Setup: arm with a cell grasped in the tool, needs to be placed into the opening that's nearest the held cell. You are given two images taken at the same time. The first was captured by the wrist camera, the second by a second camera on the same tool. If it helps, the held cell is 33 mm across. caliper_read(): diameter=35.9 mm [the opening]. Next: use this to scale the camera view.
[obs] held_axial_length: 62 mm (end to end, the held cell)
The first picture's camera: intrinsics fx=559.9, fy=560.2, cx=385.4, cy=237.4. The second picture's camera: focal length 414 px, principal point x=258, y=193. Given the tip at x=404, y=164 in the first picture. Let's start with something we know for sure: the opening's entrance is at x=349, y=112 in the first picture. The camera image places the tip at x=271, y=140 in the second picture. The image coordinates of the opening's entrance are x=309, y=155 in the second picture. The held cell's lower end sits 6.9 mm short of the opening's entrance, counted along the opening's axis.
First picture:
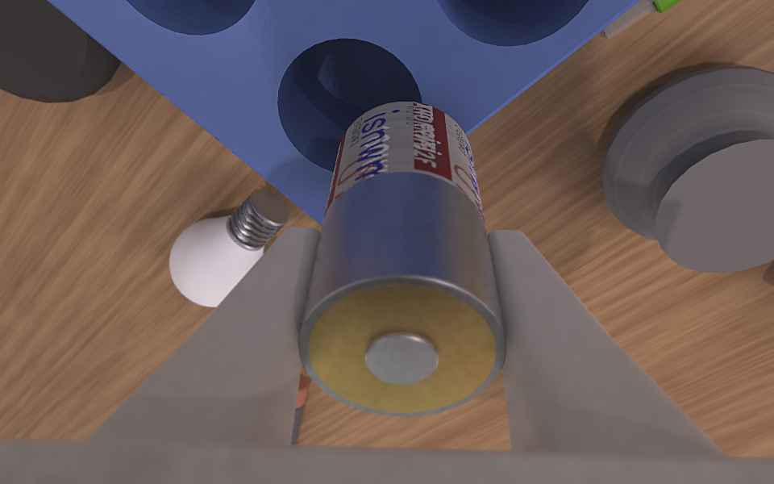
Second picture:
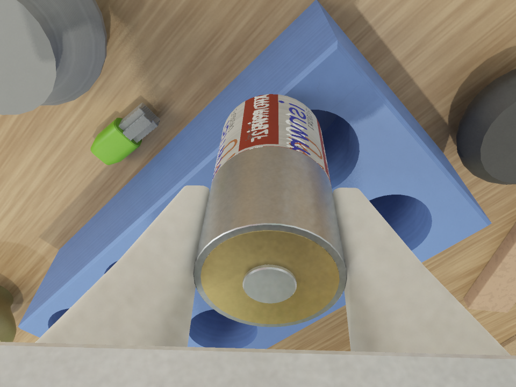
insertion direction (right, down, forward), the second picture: [0.00, -0.60, 0.80]
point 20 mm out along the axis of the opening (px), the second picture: x=315, y=188
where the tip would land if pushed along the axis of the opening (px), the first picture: x=405, y=150
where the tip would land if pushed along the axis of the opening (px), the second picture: x=271, y=130
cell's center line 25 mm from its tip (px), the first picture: x=403, y=223
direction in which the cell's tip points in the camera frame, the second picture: [0.03, -0.60, 0.80]
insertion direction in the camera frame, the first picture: [0.07, -0.60, 0.79]
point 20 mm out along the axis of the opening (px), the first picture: x=338, y=151
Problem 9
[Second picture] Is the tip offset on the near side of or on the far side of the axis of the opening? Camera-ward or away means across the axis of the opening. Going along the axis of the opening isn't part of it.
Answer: near side
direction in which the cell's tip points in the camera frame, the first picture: [0.03, -0.60, 0.80]
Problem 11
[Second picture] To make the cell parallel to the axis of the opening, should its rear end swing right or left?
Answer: right
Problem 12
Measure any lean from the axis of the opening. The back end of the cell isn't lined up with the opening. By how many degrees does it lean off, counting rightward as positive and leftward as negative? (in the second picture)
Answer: -2°
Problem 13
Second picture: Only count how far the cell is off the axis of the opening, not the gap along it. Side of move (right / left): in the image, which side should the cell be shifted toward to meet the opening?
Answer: Right
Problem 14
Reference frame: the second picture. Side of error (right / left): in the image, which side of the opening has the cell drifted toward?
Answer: Left
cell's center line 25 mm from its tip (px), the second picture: x=271, y=184
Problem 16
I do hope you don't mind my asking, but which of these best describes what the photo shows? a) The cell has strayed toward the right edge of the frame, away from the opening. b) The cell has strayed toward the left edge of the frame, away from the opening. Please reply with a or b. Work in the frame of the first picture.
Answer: a
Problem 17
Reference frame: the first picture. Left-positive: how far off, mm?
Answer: -15 mm
